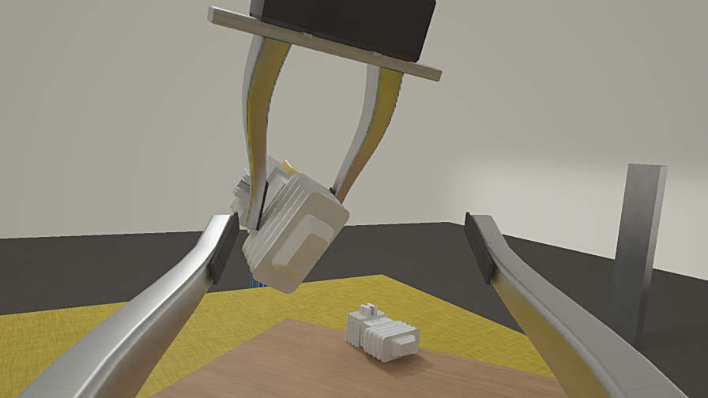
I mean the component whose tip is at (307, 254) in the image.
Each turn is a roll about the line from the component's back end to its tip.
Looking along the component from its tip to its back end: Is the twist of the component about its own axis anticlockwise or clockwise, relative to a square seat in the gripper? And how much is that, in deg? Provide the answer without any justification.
clockwise, 24 degrees
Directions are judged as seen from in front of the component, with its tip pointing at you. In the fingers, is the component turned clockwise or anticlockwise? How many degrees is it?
clockwise, 24 degrees
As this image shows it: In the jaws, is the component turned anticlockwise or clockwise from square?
clockwise
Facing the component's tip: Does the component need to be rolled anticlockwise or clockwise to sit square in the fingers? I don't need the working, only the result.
anticlockwise
